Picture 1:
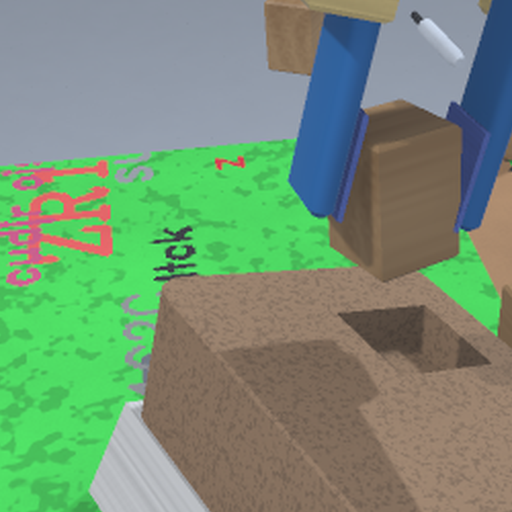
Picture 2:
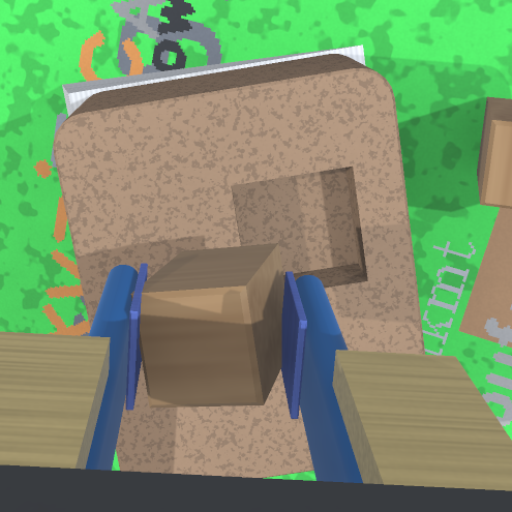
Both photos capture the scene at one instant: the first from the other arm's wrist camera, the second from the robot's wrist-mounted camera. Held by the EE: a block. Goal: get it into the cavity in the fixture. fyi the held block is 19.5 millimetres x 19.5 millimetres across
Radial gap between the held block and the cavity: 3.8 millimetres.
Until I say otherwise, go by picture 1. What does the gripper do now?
Tilt the block's back end 16° to the right and 6° further from the camera, pivoting on its leading end. Shift the block 9.8 mm to the right and 12.1 mm further from the camera. Then push it straight in.

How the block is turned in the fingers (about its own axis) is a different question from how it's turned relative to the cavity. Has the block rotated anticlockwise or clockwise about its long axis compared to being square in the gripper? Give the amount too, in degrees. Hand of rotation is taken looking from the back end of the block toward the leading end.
13° anticlockwise
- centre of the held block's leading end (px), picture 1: (394, 254)
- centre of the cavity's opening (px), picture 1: (414, 338)
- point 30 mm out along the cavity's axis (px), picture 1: (452, 220)
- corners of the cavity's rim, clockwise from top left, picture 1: (336, 313), (425, 305), (492, 363), (401, 376)
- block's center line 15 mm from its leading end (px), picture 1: (392, 187)
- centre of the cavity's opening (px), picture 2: (300, 234)
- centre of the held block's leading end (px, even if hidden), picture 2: (237, 294)
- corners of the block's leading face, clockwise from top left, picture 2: (187, 254), (275, 246), (288, 336), (201, 340)
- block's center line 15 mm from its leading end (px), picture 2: (217, 321)
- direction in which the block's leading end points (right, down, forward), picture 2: [0.28, -0.12, 0.95]
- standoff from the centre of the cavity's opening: 23.6 mm
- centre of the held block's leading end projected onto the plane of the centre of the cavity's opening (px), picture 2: (233, 253)
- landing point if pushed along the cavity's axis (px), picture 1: (366, 349)

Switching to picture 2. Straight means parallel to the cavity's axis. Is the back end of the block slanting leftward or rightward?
It slants leftward.
